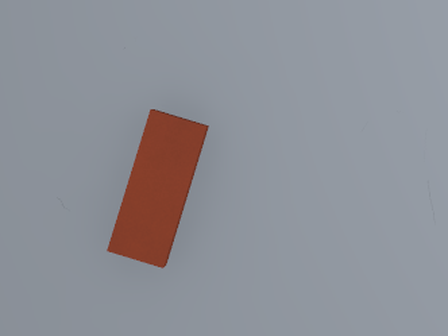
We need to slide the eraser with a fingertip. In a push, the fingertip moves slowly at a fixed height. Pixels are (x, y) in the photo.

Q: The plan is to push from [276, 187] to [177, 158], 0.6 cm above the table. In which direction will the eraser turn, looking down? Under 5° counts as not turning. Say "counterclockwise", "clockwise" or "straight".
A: counterclockwise
